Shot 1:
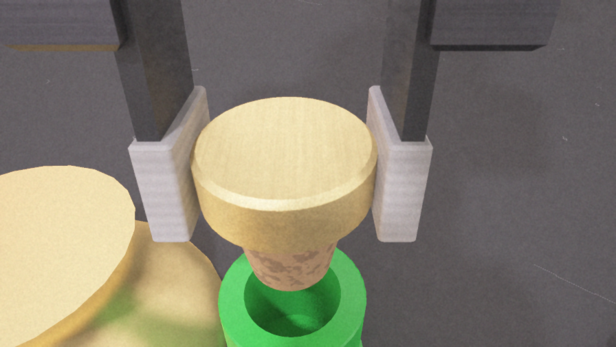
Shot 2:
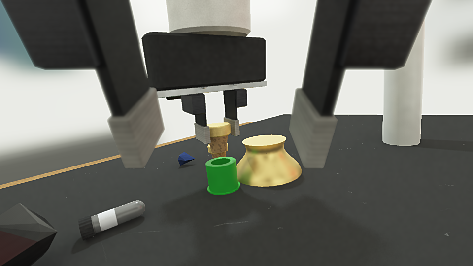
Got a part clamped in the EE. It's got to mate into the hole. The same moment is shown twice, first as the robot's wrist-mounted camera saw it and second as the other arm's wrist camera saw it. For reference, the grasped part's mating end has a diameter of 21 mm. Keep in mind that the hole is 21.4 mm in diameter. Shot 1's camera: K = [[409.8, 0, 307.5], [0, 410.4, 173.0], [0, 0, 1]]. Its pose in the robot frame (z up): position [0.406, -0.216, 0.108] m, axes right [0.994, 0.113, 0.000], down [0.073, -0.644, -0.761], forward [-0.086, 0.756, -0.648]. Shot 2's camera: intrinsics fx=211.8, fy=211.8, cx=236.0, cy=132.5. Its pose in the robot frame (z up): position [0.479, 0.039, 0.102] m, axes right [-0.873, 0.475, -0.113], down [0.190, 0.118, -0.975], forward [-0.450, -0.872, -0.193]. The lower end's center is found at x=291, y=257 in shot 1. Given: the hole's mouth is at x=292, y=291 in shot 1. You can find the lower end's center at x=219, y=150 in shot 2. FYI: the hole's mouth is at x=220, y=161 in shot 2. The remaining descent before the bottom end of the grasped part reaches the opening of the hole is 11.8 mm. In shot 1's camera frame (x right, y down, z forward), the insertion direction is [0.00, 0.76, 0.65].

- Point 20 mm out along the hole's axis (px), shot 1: x=289, y=229
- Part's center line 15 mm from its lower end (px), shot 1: x=287, y=203
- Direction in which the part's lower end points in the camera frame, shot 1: [0.01, 0.77, 0.64]
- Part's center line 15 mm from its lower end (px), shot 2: x=217, y=137
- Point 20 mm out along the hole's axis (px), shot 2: x=218, y=143
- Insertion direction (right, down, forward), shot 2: [0.11, 0.97, 0.19]
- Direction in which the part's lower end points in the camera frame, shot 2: [0.09, 0.98, 0.20]
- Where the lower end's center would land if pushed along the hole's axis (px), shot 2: x=220, y=161
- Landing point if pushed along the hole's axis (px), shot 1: x=292, y=291
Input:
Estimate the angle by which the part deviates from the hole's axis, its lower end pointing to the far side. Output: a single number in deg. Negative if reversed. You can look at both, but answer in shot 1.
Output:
-1
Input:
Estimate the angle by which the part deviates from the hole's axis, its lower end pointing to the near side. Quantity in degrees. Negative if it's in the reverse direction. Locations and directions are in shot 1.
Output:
1
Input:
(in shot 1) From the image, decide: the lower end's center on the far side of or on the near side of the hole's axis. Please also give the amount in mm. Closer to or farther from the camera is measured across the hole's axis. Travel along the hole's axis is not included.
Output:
0 mm
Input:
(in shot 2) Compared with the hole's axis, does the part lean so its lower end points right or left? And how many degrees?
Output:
1° left
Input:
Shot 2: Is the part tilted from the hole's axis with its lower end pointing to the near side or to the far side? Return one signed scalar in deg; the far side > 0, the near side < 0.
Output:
0
